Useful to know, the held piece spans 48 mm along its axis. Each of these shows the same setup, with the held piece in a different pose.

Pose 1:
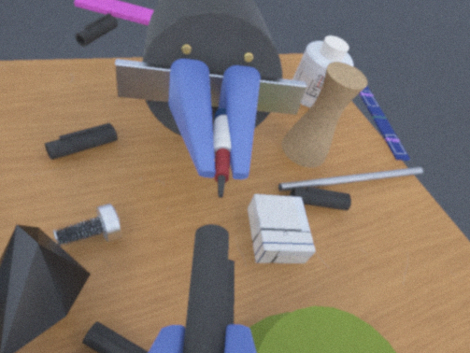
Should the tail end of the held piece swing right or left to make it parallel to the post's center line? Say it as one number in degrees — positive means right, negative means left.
0
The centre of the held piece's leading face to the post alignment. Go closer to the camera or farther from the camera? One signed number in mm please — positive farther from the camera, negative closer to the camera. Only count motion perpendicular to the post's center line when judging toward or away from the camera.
1
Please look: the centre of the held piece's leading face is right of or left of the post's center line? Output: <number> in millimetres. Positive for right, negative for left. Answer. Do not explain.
-2
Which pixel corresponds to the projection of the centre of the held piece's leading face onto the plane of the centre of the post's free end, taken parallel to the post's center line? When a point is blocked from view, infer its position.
x=215, y=193

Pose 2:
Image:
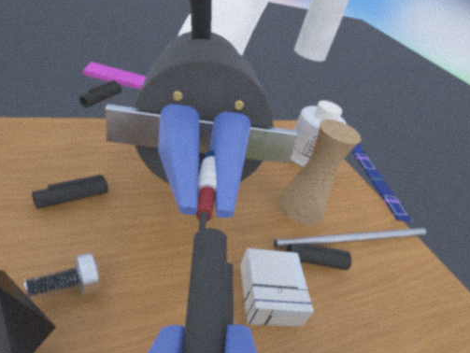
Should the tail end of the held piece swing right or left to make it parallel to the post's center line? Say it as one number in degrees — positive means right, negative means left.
-3
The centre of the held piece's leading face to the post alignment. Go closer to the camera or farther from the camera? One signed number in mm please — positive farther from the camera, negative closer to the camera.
-1
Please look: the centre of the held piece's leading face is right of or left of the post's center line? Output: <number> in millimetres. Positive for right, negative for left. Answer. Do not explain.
4
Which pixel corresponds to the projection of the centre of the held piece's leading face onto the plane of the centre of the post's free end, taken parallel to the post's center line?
x=211, y=235

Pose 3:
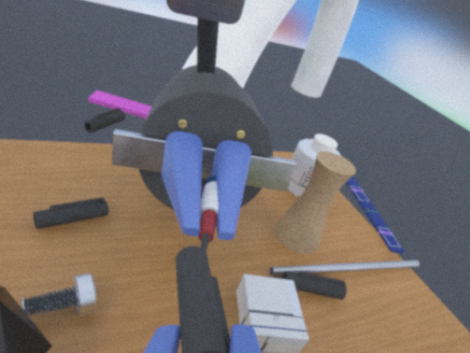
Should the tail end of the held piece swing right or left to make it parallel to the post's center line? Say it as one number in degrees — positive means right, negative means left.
-12
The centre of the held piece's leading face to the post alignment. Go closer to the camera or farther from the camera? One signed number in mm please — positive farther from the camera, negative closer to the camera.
-3
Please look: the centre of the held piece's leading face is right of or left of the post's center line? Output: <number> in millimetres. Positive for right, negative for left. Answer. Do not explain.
-4
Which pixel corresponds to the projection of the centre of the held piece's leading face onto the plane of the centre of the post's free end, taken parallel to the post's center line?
x=192, y=256

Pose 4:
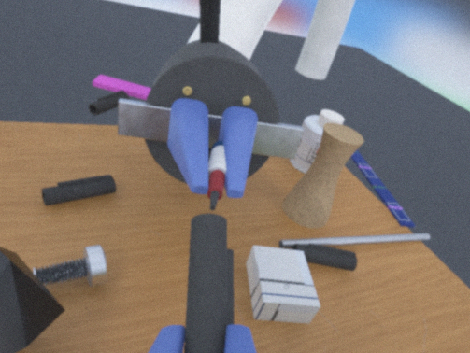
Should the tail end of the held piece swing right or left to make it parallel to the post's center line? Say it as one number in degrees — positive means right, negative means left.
-7
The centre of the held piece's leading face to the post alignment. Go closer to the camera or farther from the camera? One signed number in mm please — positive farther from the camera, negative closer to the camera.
4
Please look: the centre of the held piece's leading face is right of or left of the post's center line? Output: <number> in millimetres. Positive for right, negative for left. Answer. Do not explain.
-1
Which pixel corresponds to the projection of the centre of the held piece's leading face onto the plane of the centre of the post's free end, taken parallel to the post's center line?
x=212, y=200

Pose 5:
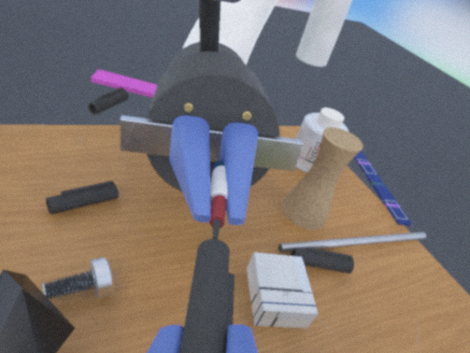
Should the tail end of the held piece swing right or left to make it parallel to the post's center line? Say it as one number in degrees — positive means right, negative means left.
0
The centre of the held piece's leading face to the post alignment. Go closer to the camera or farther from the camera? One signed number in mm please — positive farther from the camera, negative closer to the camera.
0
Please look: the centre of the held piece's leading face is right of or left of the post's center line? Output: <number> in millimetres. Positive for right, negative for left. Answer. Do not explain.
0
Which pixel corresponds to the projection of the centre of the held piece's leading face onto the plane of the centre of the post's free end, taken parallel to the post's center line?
x=215, y=239

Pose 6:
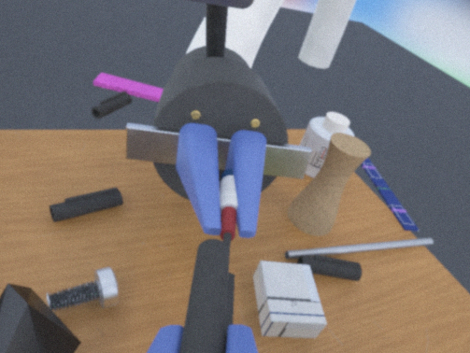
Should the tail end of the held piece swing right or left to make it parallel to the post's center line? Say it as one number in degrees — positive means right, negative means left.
0
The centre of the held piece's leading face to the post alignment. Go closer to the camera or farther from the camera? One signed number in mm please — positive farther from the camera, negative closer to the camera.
2
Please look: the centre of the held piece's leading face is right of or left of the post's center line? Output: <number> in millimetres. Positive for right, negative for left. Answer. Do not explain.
-5
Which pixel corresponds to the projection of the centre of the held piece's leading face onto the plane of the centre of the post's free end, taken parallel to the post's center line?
x=213, y=249

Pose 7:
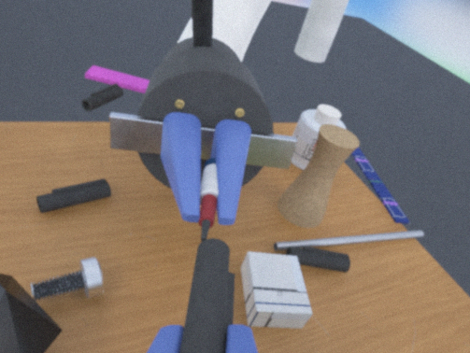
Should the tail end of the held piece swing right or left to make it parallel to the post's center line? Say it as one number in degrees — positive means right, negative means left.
0
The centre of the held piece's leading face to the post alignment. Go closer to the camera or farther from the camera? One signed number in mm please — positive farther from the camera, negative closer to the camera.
-1
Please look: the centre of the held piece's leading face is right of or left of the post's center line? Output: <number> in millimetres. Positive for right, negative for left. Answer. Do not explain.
4
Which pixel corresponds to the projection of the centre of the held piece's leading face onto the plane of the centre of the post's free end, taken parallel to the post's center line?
x=214, y=244

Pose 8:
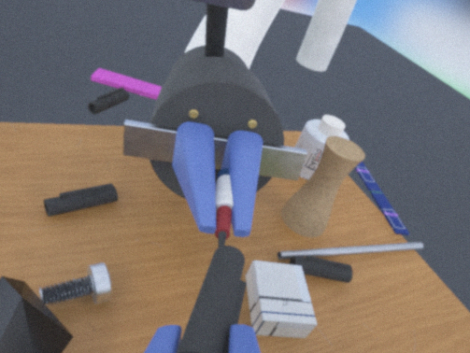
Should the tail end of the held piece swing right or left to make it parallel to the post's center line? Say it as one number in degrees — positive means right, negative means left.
9
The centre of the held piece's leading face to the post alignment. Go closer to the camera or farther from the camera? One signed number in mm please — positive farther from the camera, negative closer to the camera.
0
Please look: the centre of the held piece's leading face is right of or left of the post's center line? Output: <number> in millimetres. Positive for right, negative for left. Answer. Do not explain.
3
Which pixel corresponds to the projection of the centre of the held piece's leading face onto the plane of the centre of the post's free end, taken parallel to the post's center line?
x=229, y=252
